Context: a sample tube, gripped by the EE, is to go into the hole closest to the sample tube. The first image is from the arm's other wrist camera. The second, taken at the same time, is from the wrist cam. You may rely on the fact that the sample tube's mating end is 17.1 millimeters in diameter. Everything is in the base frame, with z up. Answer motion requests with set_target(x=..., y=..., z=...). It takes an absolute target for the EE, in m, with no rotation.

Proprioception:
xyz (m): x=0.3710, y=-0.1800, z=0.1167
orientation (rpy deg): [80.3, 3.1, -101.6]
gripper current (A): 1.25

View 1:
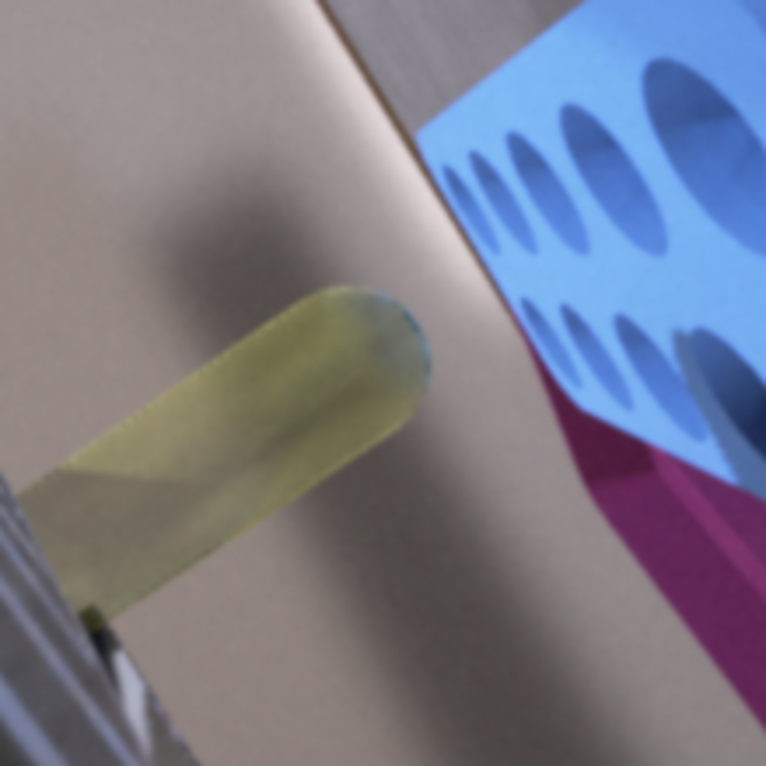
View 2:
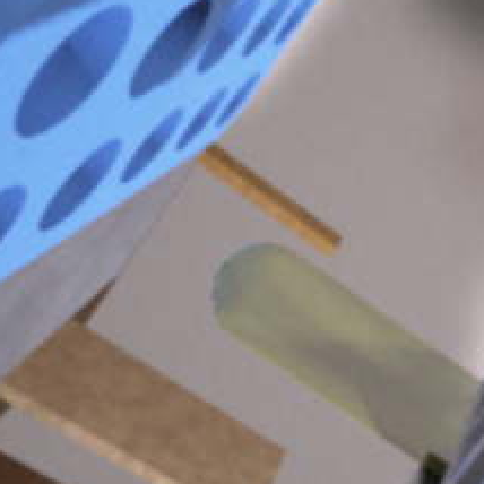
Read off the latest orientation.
[80.3, 3.1, -101.6]

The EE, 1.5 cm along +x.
set_target(x=0.3860, y=-0.1800, z=0.1167)
